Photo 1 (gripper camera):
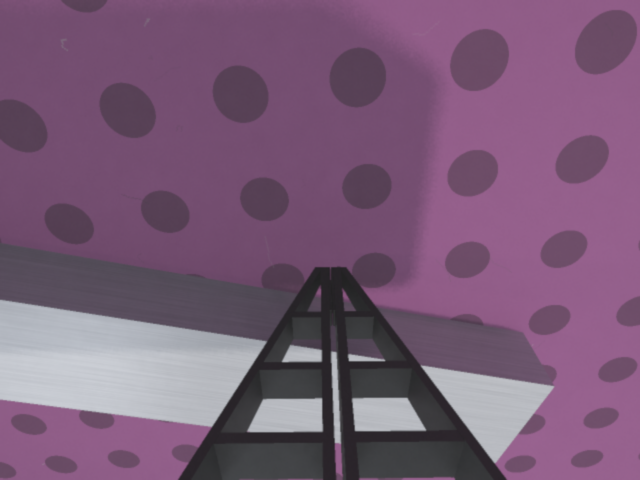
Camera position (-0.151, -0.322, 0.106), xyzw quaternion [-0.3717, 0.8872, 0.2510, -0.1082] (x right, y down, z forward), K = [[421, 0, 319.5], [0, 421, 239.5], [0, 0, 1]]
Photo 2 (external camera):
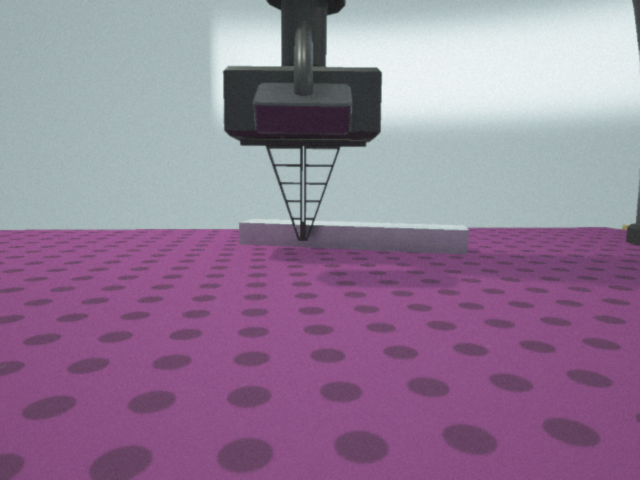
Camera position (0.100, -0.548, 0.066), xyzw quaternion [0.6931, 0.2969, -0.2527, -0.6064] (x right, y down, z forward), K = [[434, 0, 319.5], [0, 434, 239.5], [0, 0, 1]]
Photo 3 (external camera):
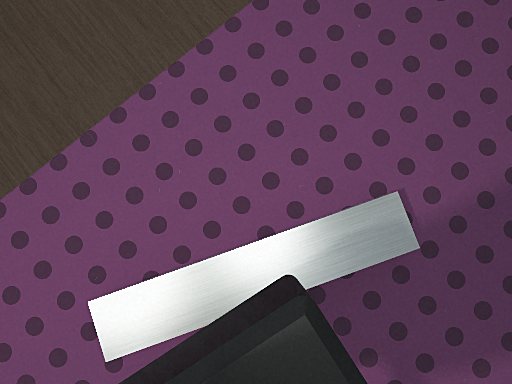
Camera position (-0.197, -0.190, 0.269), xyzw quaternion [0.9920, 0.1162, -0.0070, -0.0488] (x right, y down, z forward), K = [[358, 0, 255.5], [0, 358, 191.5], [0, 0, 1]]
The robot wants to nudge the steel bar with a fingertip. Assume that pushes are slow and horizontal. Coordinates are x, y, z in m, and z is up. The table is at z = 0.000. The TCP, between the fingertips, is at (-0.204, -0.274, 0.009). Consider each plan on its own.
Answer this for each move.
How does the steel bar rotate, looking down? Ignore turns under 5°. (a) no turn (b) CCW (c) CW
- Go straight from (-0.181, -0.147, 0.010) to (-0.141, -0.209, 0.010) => c
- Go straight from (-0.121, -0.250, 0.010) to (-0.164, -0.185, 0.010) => b
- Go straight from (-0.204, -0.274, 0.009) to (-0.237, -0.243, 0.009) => c
